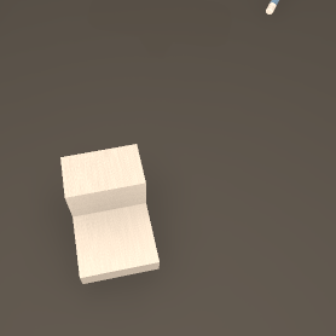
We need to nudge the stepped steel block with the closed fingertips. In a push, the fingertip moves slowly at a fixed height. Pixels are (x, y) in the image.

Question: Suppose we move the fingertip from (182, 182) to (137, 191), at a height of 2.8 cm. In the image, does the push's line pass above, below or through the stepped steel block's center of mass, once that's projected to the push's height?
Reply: Through it

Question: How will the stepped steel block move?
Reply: It slides along with almost no turn.
